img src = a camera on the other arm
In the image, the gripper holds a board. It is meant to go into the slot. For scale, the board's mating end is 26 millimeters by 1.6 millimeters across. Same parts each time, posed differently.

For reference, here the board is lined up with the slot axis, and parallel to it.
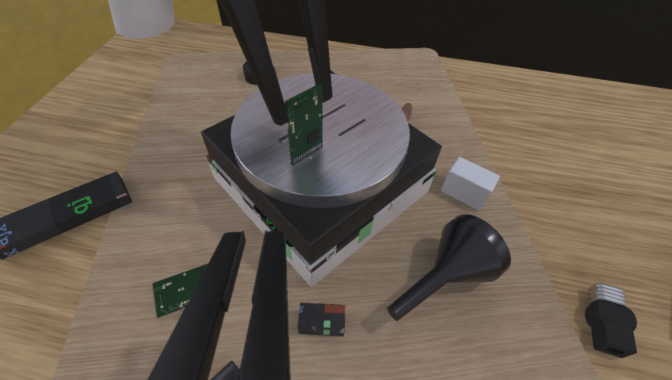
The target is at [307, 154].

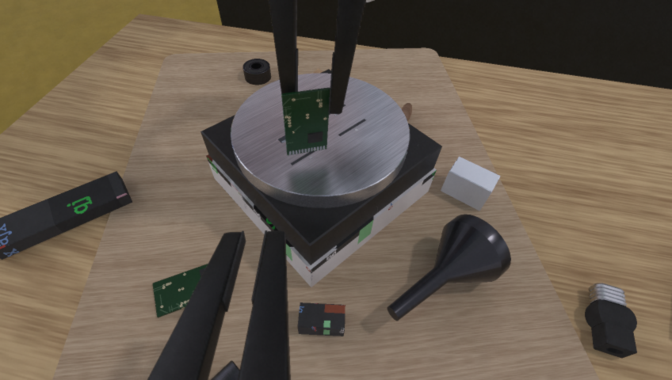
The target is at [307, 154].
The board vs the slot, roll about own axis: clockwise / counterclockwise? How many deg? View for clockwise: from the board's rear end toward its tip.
Clockwise, 27°
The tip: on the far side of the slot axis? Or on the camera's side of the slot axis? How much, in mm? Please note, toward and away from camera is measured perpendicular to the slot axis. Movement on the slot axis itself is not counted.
Camera's side, 5.4 mm
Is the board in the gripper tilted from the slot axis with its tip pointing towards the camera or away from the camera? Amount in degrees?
Away, 5°
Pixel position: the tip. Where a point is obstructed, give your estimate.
[307, 151]
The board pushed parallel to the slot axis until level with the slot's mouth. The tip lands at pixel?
[307, 160]

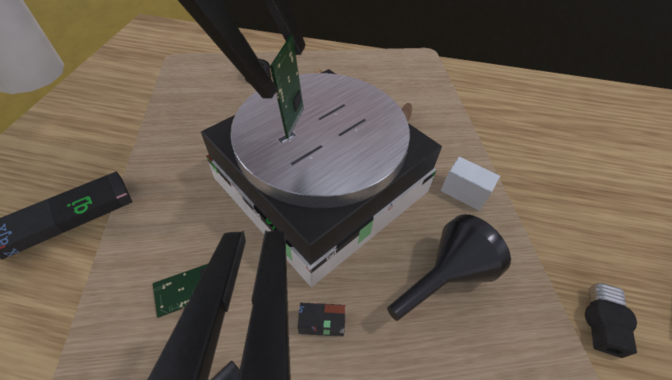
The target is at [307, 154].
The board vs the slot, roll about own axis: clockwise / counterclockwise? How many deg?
Counterclockwise, 30°
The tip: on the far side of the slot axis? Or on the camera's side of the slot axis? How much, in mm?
Camera's side, 0.4 mm
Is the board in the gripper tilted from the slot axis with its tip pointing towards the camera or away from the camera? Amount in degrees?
Away, 3°
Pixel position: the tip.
[295, 123]
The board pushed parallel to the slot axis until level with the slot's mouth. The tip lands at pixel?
[297, 155]

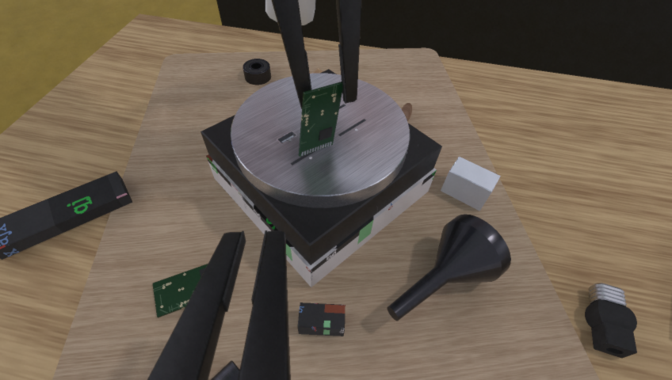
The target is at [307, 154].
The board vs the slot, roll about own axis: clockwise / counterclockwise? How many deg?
Clockwise, 9°
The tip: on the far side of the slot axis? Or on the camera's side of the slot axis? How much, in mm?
Far side, 1.0 mm
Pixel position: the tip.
[315, 150]
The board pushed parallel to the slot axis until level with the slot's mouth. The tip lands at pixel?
[316, 153]

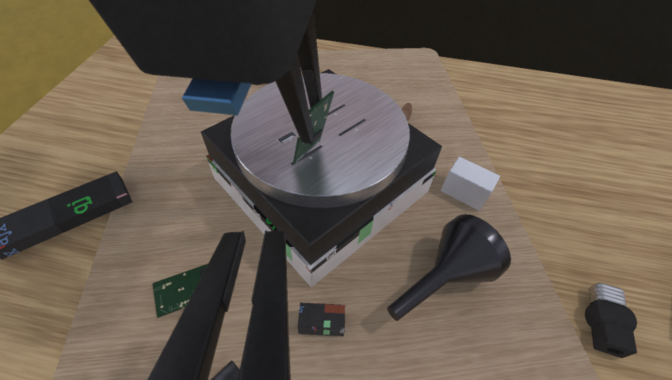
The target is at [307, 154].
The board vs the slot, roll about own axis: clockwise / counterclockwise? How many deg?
Counterclockwise, 10°
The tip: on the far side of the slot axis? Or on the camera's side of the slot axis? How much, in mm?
0.0 mm
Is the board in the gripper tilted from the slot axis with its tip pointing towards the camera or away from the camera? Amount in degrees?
Away, 13°
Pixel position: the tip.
[306, 151]
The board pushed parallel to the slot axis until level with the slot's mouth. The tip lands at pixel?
[306, 154]

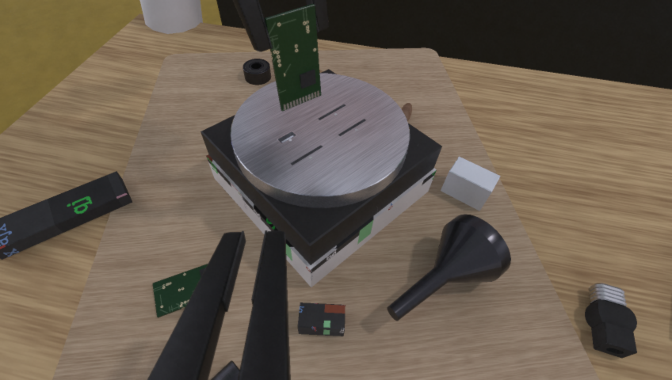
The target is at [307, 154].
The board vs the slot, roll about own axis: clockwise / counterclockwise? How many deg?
Clockwise, 8°
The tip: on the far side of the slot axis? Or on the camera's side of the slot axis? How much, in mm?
Camera's side, 1.3 mm
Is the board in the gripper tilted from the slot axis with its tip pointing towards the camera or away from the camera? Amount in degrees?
Towards, 4°
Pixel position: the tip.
[301, 102]
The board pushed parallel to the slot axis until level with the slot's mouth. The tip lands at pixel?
[304, 156]

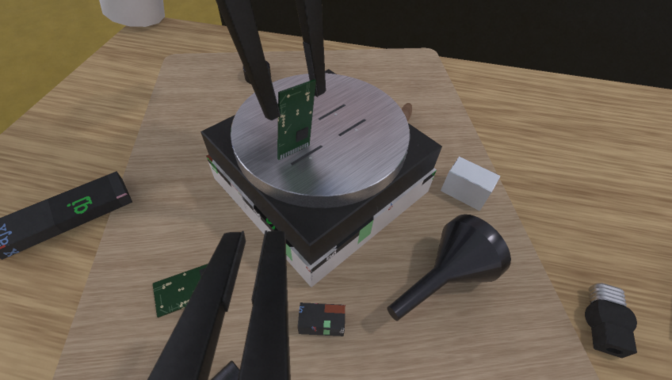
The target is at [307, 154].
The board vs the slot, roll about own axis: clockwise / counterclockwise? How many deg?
0°
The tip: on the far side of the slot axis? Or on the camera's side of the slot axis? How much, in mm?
Far side, 1.3 mm
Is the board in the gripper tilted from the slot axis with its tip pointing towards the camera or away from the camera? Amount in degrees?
Towards, 4°
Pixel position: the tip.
[293, 152]
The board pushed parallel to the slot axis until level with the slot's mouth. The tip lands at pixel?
[294, 154]

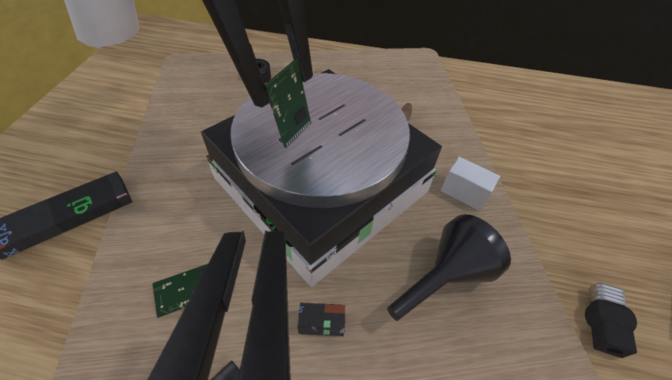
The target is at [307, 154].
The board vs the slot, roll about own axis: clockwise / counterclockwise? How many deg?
Counterclockwise, 11°
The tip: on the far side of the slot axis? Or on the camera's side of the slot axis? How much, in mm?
Far side, 6.9 mm
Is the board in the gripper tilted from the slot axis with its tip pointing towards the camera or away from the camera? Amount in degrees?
Away, 3°
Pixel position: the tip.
[298, 135]
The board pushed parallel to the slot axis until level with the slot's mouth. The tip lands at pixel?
[298, 147]
